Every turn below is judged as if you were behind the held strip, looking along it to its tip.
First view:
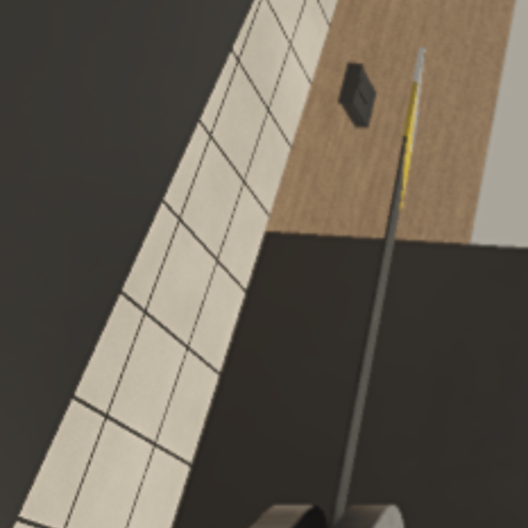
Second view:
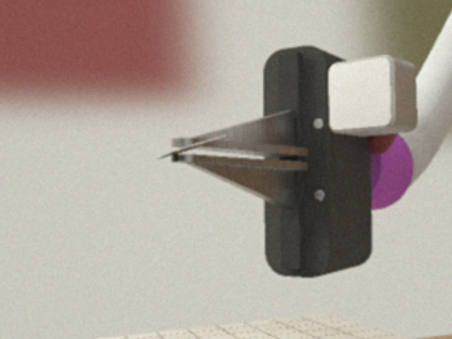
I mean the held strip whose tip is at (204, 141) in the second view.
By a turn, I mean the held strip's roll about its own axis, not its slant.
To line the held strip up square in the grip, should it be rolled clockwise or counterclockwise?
counterclockwise
